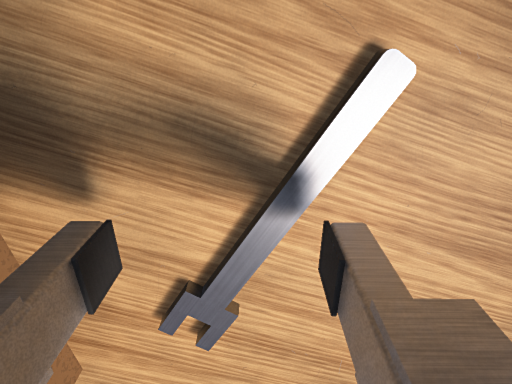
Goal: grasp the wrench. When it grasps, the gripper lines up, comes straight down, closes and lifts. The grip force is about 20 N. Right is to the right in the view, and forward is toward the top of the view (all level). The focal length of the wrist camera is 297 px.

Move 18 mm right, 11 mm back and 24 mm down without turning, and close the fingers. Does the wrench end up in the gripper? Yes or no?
No

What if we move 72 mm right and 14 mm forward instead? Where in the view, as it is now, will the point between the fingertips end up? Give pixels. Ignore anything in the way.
[422, 211]

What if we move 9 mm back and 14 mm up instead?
[215, 291]
